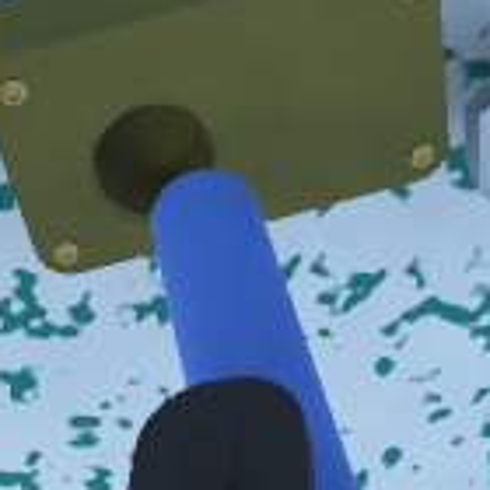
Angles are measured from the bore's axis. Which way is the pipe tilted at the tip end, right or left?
Right
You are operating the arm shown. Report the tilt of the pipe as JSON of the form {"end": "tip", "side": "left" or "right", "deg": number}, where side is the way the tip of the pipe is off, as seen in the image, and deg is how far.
{"end": "tip", "side": "right", "deg": 2}
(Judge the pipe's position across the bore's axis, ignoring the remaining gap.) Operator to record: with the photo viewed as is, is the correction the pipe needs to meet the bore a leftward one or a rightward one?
Leftward
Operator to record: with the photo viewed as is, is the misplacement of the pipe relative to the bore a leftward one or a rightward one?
Rightward
